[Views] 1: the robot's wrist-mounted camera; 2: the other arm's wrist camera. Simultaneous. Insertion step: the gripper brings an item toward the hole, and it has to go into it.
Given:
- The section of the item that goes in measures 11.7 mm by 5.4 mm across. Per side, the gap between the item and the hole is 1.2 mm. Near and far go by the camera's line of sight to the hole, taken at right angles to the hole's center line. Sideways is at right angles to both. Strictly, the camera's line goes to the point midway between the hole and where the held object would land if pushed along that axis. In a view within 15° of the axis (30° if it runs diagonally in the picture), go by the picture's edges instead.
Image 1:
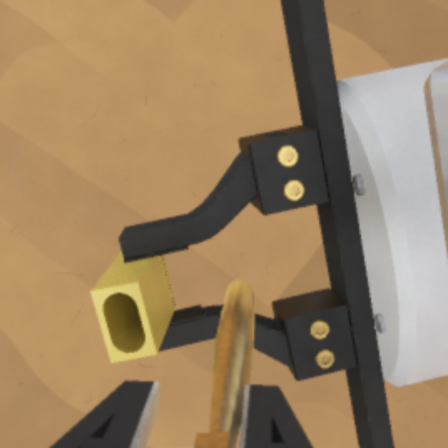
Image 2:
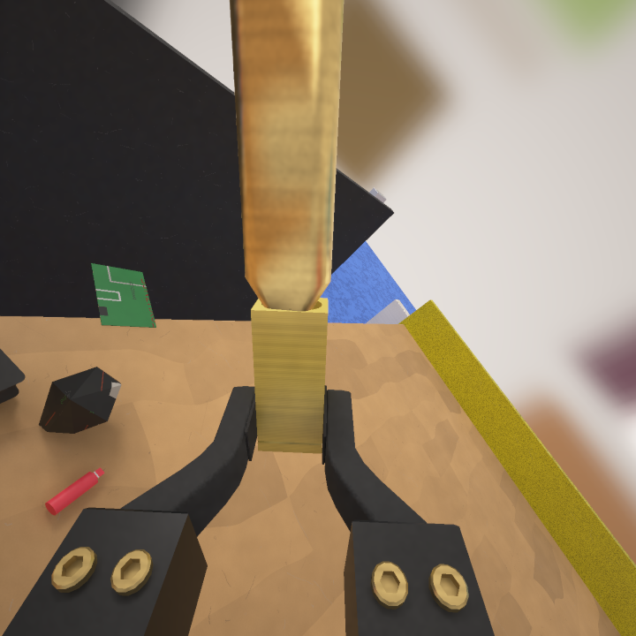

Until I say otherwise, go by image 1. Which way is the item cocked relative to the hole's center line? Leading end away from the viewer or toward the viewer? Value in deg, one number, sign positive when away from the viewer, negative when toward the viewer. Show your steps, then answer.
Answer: If it were straight, the item would be seen about 16° from end-on
It's seen about 16° from end-on
Its back end leans 16 - 16 = 0°
Answer: 0
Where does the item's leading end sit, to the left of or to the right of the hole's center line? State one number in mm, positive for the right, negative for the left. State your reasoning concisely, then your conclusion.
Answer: Leading end at (241, 302), hole at (124, 323)
Gap along the axis ≈ 9.0 mm
Pushed straight in, it lands at (243, 290)
Its miss has a component of 100.7 px to the right
Scale that way ≈ 4.65 px/mm
Offset = 100.7 / 4.65 = 21.7 mm
Answer: 21.7
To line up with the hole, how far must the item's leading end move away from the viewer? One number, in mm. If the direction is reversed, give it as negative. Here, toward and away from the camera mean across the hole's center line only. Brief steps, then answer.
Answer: Image 1: leading end at (241, 302), hole at (124, 323)
Image 2: leading end at (288, 306), hole at (291, 303)
Let g be the gap along the axis, d the offset away from image 1's camera, and s the offset to the right in image 1
s ≈ 21.7 mm
In image 1 it looks -15.6 mm out along the axis: 0.34 g + 0.93 d - 0.15 s = -15.6
In image 2 it looks -0.4 mm out along the axis: 0.95 g + 0.2 d - 0.26 s = -0.4
Solving: g = 9.0 mm, d = -16.6 mm
Answer: 16.6
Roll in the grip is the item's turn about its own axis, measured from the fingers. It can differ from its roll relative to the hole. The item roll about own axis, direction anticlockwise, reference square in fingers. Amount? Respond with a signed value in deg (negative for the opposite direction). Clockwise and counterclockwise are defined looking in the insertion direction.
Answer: 6
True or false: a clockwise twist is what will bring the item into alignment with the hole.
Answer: False
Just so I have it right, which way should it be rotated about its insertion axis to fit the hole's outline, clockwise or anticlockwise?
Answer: Anticlockwise
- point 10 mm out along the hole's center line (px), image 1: (116, 337)
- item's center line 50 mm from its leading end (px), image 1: (228, 391)
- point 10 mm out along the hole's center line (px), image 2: (291, 260)
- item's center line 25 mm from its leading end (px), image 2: (286, 91)
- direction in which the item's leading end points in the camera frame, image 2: [-0.03, 0.93, 0.37]
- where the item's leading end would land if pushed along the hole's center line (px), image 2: (288, 362)
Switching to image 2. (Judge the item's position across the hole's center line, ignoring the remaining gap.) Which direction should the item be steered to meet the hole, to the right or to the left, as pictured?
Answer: It should be steered to the right.
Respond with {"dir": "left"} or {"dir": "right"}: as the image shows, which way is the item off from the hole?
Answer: {"dir": "left"}
